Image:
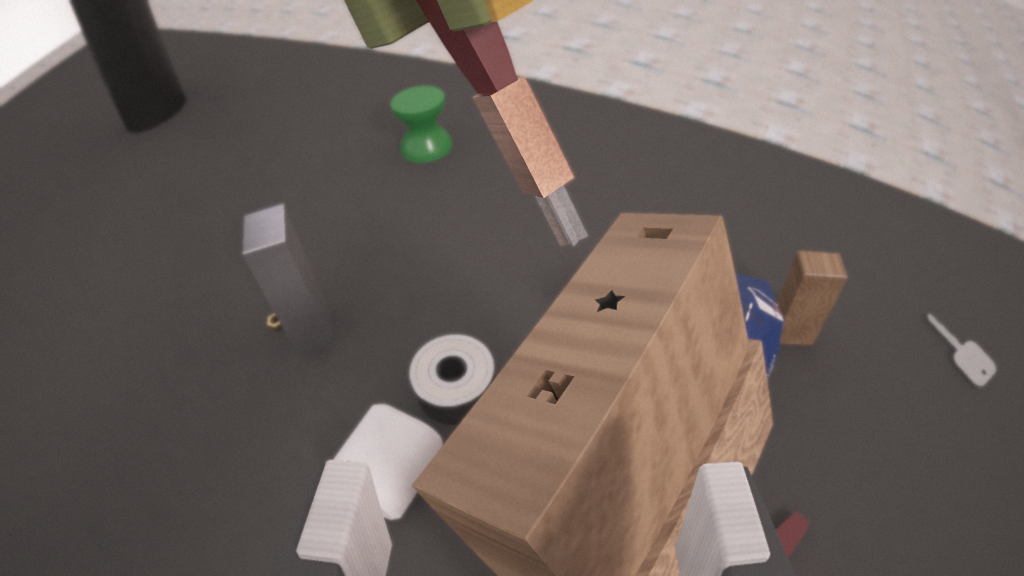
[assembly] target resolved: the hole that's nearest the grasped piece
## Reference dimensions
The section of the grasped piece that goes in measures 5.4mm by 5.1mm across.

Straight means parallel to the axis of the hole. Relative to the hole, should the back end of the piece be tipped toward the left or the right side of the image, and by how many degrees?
Toward the right side, 3 degrees
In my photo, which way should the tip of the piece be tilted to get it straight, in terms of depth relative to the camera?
Away from the camera
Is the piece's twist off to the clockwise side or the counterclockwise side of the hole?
clockwise
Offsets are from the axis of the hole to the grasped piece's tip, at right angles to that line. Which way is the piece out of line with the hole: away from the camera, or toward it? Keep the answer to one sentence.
It is out of line toward the camera.
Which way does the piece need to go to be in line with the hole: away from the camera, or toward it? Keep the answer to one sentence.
It needs to go away from the camera.
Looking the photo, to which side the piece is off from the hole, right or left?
Left
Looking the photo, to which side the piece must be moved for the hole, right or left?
Right
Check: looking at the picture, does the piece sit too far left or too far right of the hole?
Too far left
